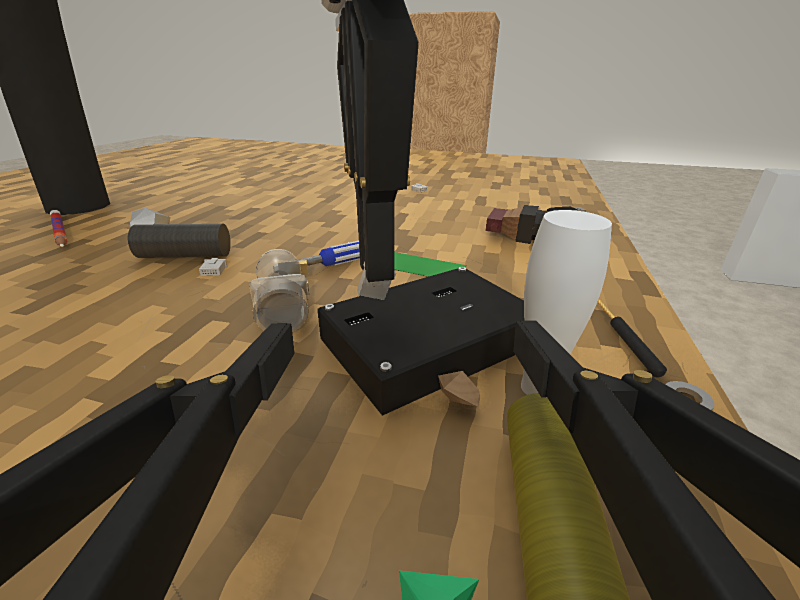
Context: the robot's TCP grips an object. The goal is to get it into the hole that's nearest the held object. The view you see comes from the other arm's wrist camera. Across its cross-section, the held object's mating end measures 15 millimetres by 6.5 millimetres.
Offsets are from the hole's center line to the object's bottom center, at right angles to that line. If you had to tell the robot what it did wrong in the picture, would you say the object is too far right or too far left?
I'd say it's too far right.
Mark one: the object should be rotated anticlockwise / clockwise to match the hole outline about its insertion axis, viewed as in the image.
anticlockwise
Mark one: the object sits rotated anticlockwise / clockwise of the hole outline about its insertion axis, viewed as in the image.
clockwise
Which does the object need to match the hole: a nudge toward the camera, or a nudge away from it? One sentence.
It needs a nudge toward the camera.
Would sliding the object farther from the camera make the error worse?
Yes
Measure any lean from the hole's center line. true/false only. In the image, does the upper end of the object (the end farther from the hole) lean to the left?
false
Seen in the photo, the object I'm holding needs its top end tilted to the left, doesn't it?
Yes
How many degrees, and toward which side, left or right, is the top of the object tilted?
19 degrees, right
